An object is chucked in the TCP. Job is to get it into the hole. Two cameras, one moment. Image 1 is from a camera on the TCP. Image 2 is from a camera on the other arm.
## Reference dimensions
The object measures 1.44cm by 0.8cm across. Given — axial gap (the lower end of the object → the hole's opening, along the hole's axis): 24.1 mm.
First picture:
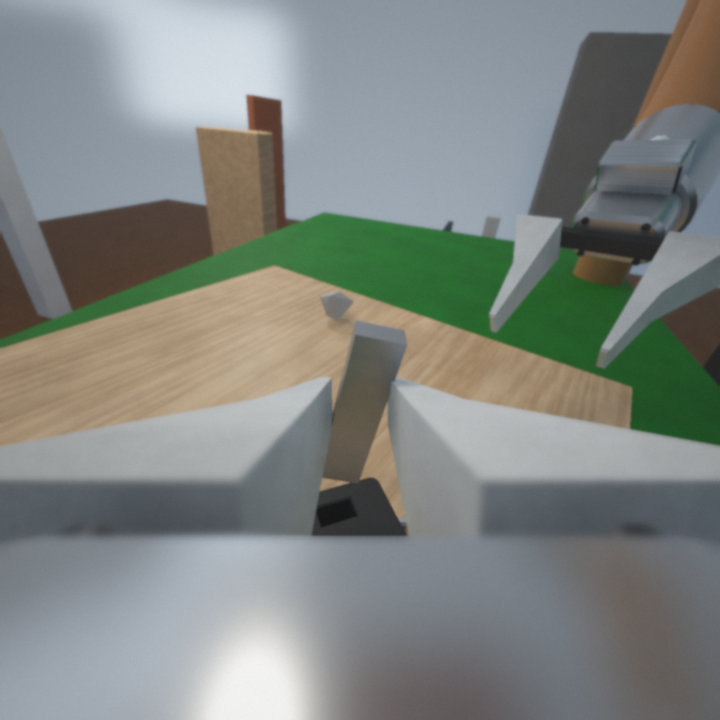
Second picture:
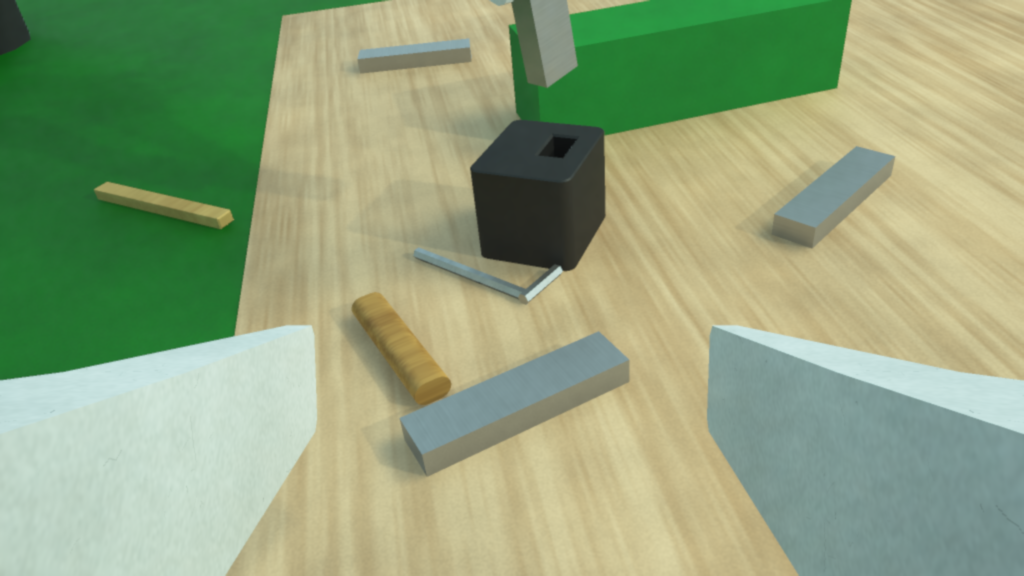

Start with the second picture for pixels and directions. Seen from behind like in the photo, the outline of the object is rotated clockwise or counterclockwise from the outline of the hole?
clockwise
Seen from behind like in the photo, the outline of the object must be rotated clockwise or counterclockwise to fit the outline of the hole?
counterclockwise
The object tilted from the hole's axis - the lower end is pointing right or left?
right
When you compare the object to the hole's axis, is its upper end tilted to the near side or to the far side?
near side
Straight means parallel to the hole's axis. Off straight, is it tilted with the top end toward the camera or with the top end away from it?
Top toward
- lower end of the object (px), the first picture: (339, 471)
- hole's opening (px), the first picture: (336, 511)
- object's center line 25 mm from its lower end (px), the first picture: (353, 422)
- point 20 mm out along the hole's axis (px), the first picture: (338, 478)
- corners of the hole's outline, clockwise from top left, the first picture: (315, 507), (350, 497), (357, 514), (321, 526)
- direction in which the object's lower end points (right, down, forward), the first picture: [-0.22, 0.81, 0.55]
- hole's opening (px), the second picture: (557, 145)
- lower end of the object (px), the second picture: (552, 74)
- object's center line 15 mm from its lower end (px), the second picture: (544, 28)
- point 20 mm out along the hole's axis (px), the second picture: (554, 87)
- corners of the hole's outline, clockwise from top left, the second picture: (553, 134), (577, 136), (561, 157), (537, 154)
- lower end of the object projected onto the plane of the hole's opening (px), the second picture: (556, 145)
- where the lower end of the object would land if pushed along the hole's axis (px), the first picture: (336, 511)
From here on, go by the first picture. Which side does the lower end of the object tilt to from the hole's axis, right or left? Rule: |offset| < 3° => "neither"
left
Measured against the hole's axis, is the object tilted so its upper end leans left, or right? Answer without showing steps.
right
